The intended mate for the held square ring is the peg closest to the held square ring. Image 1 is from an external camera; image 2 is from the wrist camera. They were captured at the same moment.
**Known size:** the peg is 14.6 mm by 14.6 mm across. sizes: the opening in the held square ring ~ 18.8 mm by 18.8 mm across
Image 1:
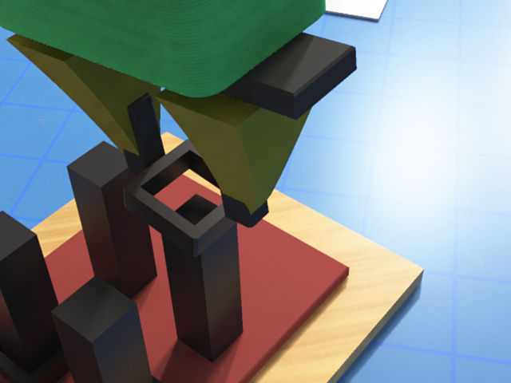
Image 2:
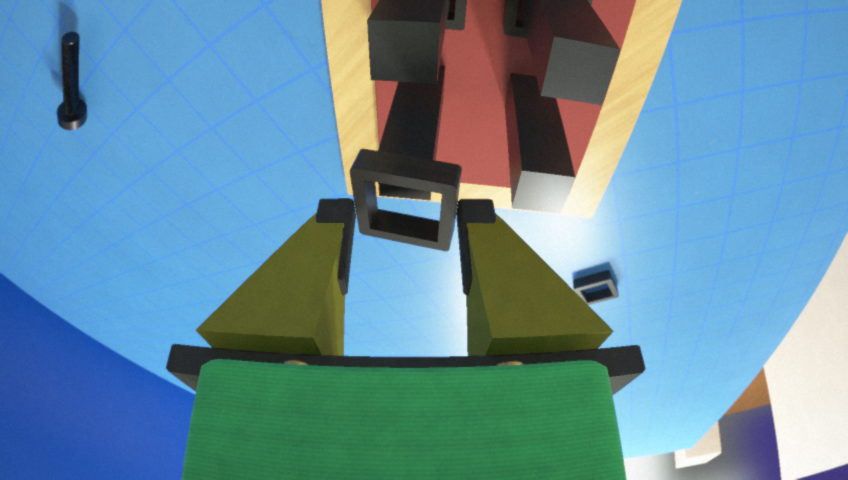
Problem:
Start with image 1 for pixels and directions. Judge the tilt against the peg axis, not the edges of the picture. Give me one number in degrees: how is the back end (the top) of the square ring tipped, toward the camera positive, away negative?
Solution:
+5°
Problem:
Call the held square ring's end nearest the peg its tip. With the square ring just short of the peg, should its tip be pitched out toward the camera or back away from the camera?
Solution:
Out toward the camera
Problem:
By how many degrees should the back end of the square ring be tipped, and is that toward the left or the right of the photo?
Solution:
6°, toward the left.
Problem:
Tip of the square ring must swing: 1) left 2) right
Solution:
2
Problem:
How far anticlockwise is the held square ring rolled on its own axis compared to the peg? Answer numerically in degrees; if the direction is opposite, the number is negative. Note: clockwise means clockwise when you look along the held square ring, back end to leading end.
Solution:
0
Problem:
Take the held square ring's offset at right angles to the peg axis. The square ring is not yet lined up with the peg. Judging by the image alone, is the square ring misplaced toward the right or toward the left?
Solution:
Toward the left
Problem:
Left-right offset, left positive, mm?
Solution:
1.3 mm
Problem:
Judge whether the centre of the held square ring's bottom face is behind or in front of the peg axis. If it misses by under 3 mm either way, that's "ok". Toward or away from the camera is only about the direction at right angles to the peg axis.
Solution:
ok
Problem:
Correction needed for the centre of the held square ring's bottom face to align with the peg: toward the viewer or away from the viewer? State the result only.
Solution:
Toward
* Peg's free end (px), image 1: [198, 219]
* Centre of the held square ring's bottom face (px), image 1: [191, 205]
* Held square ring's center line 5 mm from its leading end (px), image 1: [191, 192]
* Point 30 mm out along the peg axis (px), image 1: [188, 132]
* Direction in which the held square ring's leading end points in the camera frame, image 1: [-0.08, 0.67, 0.74]
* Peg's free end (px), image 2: [404, 179]
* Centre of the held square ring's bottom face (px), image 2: [410, 191]
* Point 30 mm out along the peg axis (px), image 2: [386, 274]
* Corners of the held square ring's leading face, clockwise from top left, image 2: [359, 147], [462, 164], [454, 231], [367, 214]
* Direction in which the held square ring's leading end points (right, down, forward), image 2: [0.23, -0.78, 0.58]
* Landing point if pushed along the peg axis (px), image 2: [412, 180]
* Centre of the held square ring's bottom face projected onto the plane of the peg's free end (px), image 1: [192, 216]
